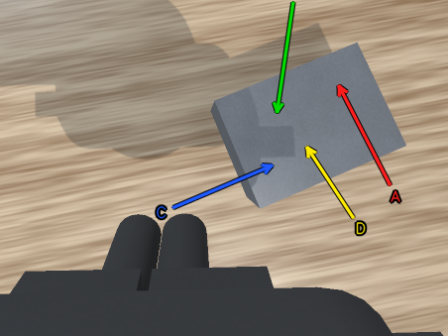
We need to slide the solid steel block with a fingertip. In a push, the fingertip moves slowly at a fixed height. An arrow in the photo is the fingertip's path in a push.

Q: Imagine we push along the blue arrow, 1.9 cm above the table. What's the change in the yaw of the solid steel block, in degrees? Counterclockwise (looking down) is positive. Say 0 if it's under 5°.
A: 19
